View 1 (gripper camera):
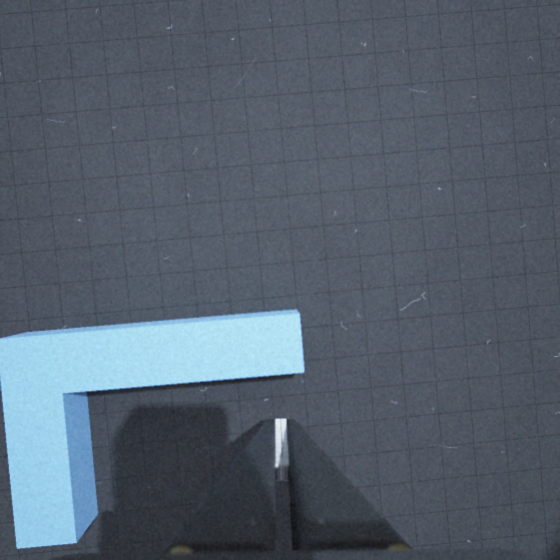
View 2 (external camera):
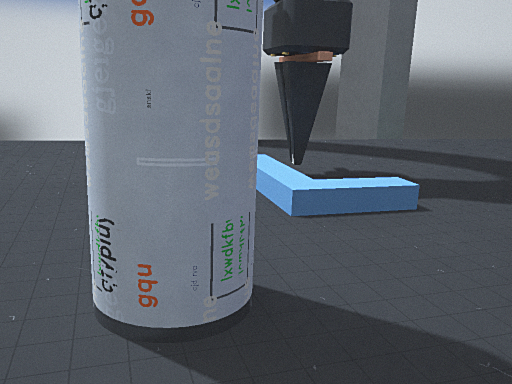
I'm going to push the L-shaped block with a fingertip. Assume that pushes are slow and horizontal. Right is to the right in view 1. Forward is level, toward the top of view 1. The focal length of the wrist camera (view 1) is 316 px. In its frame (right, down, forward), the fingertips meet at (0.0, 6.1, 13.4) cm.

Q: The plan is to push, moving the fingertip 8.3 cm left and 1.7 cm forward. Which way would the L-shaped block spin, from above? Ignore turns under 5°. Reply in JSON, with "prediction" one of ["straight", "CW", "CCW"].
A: {"prediction": "straight"}
